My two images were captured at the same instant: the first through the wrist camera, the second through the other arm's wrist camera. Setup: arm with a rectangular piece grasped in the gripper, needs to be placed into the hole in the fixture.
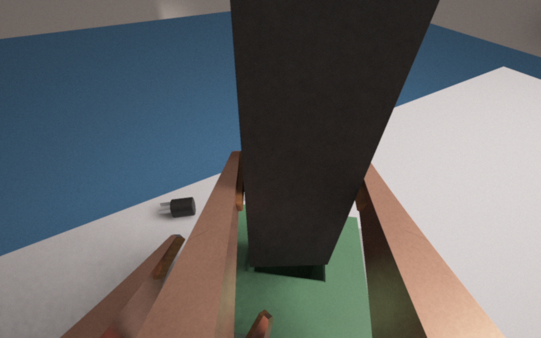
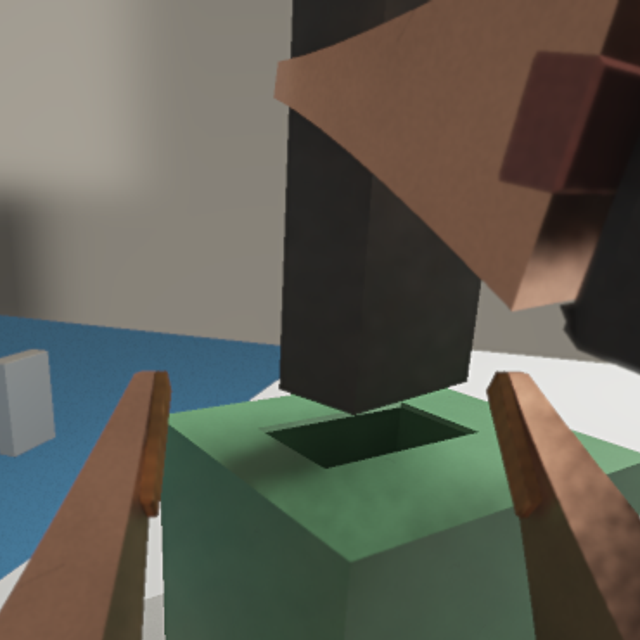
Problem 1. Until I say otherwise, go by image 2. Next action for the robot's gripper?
Turn the rectangular piece 10 degrees clockwise, as seen from its top. Then guide it straight in.

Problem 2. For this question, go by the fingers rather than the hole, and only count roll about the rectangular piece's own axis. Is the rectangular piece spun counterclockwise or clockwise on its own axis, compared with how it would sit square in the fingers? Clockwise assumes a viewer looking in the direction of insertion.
counterclockwise

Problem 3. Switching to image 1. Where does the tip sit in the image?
(287, 246)

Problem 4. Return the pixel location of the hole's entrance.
(285, 254)

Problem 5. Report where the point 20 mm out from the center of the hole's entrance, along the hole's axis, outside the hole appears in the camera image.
(288, 235)

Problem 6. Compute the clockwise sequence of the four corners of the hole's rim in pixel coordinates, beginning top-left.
(252, 231), (322, 239), (323, 280), (245, 270)

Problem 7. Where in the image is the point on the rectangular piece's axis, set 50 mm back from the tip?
(296, 184)

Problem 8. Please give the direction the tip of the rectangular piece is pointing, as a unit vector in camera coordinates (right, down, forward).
[-0.03, 0.71, 0.71]

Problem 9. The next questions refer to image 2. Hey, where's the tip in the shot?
(376, 385)

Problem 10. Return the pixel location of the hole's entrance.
(368, 430)

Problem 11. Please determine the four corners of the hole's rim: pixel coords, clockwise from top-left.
(263, 428), (400, 403), (473, 431), (326, 466)

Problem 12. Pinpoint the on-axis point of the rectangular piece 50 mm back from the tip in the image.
(398, 137)

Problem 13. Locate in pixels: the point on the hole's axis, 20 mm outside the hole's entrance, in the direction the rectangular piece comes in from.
(376, 343)

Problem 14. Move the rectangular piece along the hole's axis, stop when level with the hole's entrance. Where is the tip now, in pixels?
(372, 431)

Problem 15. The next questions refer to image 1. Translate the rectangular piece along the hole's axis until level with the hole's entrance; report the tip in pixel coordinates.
(285, 256)

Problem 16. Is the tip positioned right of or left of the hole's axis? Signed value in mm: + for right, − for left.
0.2

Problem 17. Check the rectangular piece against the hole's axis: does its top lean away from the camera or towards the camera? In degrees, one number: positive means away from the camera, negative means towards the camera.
0

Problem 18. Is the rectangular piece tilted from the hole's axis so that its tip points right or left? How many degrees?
0 degrees
